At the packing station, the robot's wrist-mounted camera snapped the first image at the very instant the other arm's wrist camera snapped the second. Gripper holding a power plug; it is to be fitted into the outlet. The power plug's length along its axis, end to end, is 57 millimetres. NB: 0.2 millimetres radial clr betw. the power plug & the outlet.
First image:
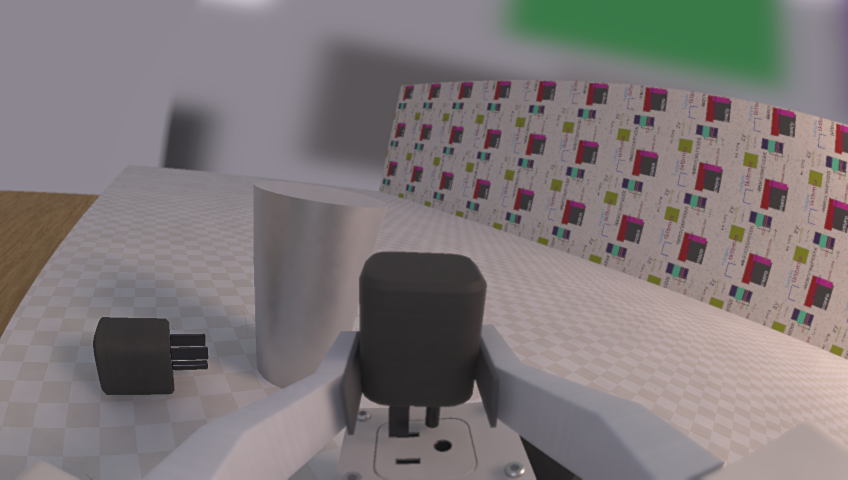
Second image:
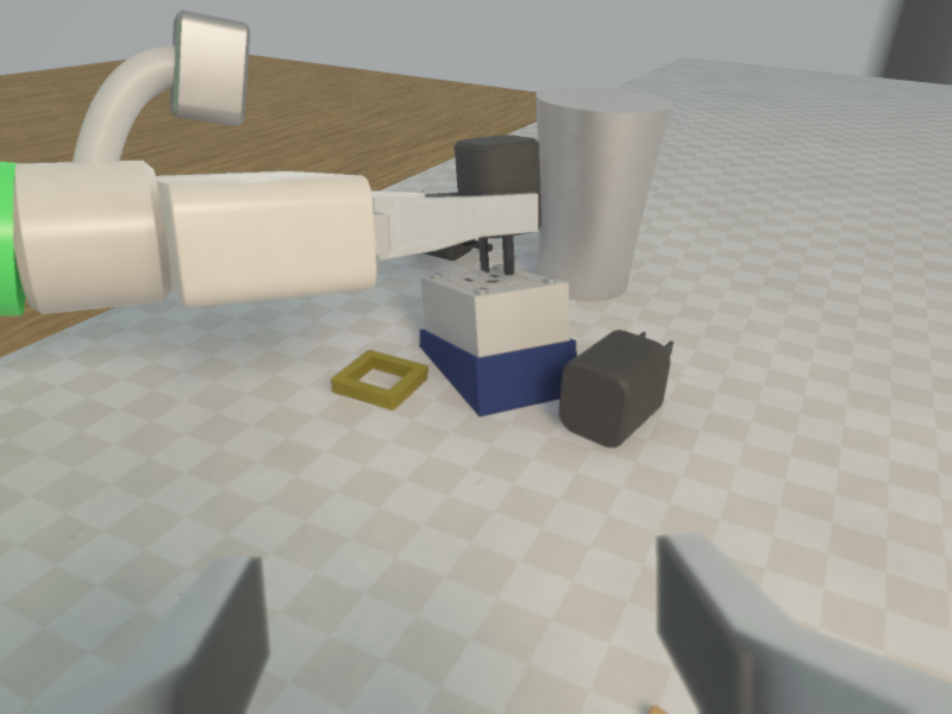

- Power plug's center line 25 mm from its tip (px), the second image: [499, 215]
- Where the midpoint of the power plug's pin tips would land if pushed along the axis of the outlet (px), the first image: [414, 428]
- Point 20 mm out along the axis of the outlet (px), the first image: [421, 398]
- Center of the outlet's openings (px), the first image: [424, 446]

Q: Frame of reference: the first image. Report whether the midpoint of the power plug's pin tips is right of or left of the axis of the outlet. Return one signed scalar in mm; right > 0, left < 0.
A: -2.8
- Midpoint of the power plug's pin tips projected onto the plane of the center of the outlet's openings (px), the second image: [503, 275]

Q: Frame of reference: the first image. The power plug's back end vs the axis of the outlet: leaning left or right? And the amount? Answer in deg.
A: 5° right

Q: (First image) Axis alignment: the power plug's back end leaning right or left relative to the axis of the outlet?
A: Right
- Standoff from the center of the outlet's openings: 1.9 mm
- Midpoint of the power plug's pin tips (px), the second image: [503, 271]

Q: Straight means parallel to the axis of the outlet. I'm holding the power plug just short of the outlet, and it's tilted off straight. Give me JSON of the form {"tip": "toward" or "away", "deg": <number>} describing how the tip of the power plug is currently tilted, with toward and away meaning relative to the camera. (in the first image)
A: {"tip": "away", "deg": 3}

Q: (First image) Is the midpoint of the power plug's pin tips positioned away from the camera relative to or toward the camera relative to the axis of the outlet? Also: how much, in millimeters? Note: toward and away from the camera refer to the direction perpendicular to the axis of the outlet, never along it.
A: 9.6 mm away

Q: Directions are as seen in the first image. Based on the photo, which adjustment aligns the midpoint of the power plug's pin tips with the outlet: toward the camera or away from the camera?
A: Toward
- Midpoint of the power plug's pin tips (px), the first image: [414, 424]
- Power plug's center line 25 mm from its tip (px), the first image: [417, 364]
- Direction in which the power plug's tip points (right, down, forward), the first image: [-0.05, 0.97, 0.24]
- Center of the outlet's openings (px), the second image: [486, 279]
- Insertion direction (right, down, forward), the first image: [0.04, 0.98, 0.20]

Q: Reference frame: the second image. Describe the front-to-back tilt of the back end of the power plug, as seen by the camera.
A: Leaning toward the camera

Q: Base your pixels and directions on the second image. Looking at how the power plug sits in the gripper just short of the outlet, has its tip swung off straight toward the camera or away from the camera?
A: Its tip has swung 6° away from the camera.
